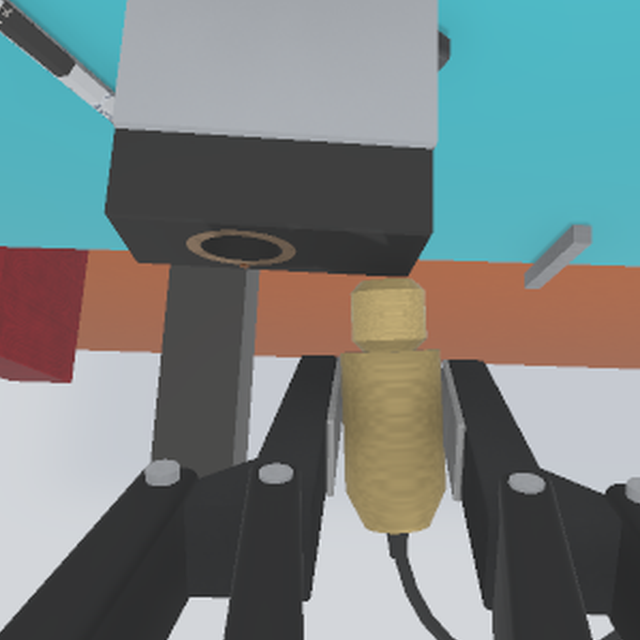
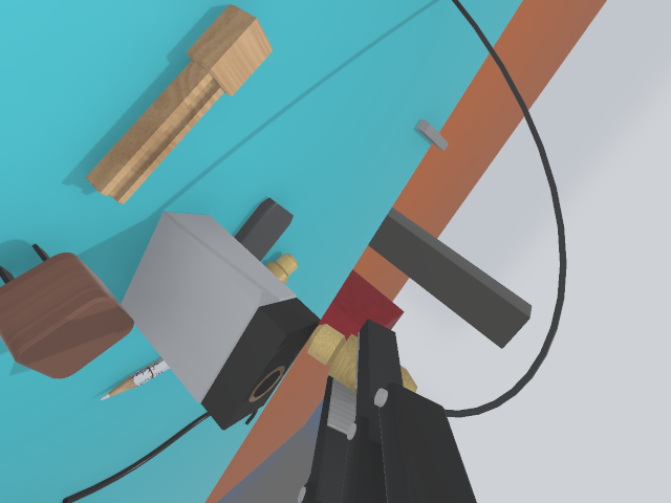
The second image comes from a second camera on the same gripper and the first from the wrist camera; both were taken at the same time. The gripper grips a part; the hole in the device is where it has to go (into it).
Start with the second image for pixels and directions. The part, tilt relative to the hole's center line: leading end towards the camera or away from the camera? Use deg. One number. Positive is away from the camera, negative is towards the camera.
-5.8

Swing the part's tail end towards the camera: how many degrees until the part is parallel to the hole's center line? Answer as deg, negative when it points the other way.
+5.8

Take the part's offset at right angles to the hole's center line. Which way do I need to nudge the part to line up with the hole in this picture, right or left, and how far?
Left, 28 mm

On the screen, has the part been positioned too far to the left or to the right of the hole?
It has been positioned too far to the right.

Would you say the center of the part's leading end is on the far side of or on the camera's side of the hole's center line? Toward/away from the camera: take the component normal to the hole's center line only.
camera's side

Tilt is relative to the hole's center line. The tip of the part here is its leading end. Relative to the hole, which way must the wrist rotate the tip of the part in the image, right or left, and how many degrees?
Right, 10.2 degrees

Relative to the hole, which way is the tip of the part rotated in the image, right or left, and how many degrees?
Left, 10.2 degrees
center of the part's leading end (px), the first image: (386, 280)
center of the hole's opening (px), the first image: (241, 248)
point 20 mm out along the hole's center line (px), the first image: (233, 354)
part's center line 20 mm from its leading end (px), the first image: (391, 381)
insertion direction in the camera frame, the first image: [0.04, -0.97, 0.25]
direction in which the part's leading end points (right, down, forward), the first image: [-0.04, -1.00, 0.07]
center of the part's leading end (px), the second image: (312, 335)
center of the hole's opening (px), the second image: (267, 383)
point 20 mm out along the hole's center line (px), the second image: (298, 417)
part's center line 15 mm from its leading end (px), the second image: (341, 354)
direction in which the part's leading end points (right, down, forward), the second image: [-0.84, -0.50, 0.21]
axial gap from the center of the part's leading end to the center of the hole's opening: 0.2 cm
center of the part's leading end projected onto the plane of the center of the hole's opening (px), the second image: (309, 331)
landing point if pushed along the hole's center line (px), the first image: (387, 269)

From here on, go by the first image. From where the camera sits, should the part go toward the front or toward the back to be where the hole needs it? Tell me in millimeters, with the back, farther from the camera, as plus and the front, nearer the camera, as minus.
-9 mm

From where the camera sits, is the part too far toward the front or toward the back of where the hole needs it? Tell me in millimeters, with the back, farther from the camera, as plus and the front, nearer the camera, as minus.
+9 mm
